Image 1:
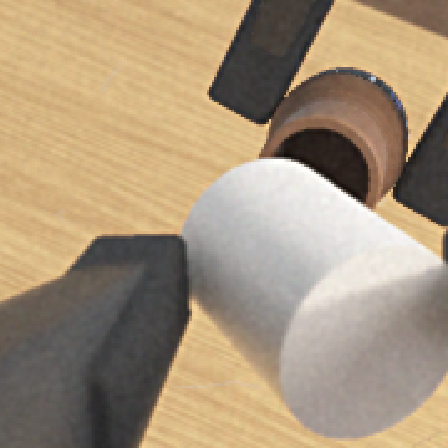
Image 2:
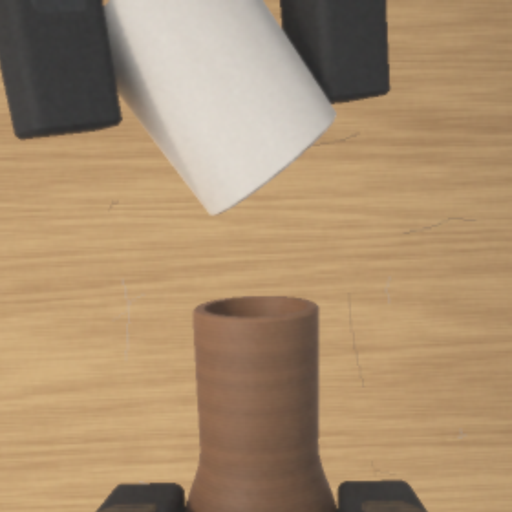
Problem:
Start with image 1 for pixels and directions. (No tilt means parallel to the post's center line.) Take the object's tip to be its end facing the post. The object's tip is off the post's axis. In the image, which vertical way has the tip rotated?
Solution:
Up

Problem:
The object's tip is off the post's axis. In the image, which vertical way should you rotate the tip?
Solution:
Down

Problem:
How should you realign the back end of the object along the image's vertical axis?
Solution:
Tilt it up

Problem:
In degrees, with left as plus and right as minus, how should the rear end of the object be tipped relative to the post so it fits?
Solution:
+34°

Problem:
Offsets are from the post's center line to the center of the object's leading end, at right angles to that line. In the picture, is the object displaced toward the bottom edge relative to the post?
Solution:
Yes

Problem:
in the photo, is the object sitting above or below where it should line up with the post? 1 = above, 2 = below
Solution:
2

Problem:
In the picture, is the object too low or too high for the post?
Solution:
It's too low in the picture.

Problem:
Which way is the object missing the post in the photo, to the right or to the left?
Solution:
It's missing it to the left.
